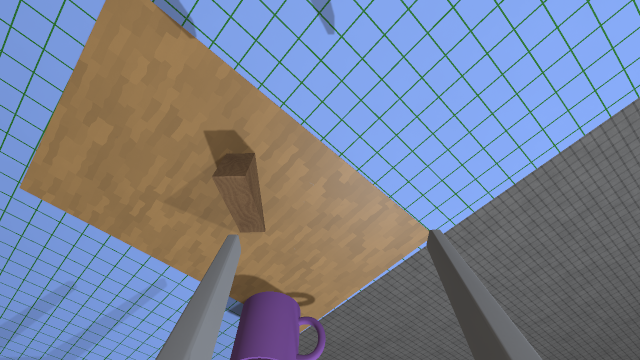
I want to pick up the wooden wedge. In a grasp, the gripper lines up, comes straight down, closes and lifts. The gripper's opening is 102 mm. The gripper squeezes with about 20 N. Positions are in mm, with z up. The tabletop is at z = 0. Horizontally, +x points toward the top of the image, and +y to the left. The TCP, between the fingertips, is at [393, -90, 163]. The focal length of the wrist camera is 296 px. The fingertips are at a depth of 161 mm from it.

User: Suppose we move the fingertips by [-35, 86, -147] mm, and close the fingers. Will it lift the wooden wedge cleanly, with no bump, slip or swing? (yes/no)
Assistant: yes

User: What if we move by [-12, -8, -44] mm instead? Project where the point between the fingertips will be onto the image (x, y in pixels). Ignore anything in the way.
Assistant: [341, 210]

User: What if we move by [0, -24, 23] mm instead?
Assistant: [387, 272]

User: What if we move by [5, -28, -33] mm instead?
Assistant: [375, 198]

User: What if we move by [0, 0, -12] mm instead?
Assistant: [332, 226]
